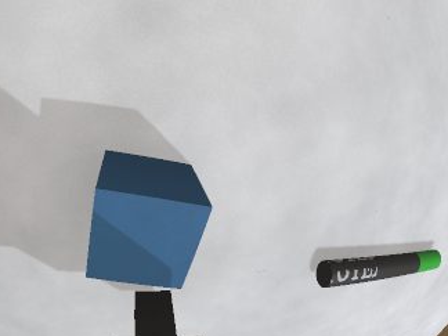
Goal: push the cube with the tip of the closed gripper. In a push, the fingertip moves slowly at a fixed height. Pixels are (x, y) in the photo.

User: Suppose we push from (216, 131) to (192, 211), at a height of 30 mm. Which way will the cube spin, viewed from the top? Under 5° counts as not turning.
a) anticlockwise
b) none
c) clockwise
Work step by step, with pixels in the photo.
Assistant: In the photo, it goes mostly down.
The center of mass is at (142, 216). Projected to the push's height, it's at (143, 236).
The push's line passes right of the center of mass.
Pushing down, right of the center of mass, turns it clockwise.
Answer: c
